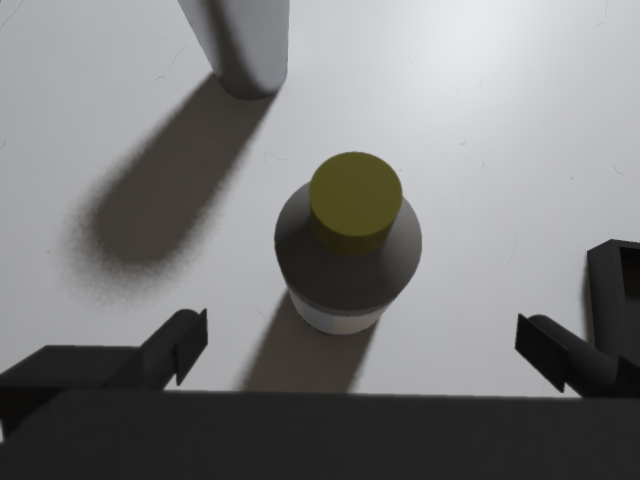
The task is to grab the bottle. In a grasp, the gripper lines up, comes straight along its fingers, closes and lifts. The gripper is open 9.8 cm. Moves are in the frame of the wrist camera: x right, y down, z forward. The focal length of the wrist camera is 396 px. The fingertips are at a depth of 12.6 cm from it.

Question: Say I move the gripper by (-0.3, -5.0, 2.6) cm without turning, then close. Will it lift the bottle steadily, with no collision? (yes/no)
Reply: yes

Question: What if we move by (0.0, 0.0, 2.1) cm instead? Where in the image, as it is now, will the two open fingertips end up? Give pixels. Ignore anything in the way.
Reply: (223, 313) and (488, 318)

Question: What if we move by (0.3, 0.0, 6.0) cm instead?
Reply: (250, 299) and (459, 302)

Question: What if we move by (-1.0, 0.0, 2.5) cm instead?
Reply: (198, 311) and (456, 316)

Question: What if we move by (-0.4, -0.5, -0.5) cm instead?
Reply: (188, 312) and (510, 317)

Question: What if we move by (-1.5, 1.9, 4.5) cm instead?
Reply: (203, 345) and (430, 349)

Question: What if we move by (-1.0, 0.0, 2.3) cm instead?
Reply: (198, 312) and (459, 317)

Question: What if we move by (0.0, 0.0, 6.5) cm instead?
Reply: (245, 296) and (449, 300)
